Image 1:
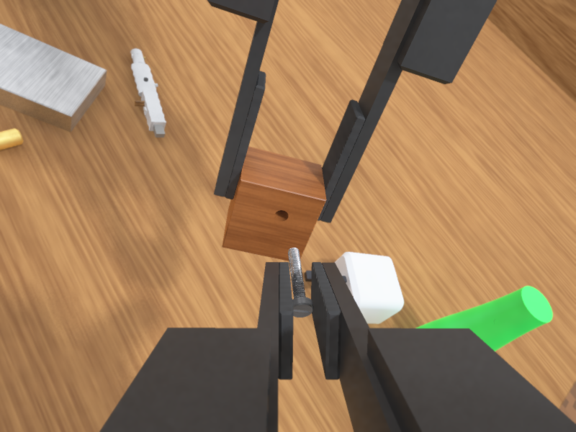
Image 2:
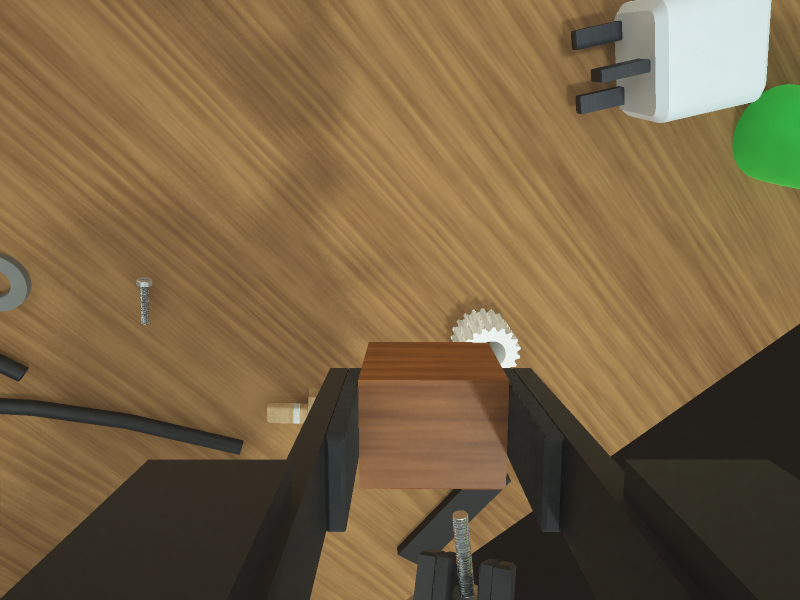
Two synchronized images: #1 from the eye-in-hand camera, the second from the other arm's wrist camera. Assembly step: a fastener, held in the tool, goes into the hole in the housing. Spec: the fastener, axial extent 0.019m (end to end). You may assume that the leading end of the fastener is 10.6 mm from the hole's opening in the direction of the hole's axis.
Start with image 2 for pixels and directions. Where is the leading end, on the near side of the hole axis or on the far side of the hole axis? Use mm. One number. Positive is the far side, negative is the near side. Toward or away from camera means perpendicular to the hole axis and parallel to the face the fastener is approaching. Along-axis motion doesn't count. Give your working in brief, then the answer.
Image 2: leading end at (460, 514), hole at (439, 466)
Image 1: leading end at (293, 251), hole at (281, 215)
Let g be the gap along the axis, d the offset away from image 2's camera, and s the offset to the right in image 2
s ≈ 3.8 mm
In image 2 it looks 8.4 mm out along the axis: 0.9 g - 0.43 d + 0.01 s = 8.4
In image 1 it looks 9.3 mm out along the axis: 0.62 g + 0.77 d + 0.16 s = 9.3
Solving: g = 10.6 mm, d = 2.7 mm
Final answer: 2.7

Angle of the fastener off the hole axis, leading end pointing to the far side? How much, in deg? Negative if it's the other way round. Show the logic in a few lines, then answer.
Leading end at (460, 514)
10 mm back along its center line: (464, 561)
If it were straight, that would be at (459, 563)
The difference has a component of 1.9 px to the far side
At about 3.27 px/mm, that's 1.9 / 3.27 = 0.6 mm
Its tail end leans asin(0.6 / 10) = 3° that way, so its leading end points to the near side
Final answer: -3

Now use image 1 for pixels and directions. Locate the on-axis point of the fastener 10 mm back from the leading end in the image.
(297, 281)

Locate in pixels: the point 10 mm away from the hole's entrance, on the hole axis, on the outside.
(281, 239)

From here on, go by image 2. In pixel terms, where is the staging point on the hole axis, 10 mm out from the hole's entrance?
(439, 518)

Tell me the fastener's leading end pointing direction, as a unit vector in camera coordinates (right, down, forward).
[-0.10, -0.97, -0.22]

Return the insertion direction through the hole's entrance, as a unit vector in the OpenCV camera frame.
[0.00, -0.99, -0.17]

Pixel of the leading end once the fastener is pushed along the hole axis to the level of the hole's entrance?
(461, 460)

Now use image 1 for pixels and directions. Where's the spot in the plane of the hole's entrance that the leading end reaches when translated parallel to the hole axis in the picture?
(292, 225)

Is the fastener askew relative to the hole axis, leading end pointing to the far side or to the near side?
Near side

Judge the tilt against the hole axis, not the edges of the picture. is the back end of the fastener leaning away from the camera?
yes
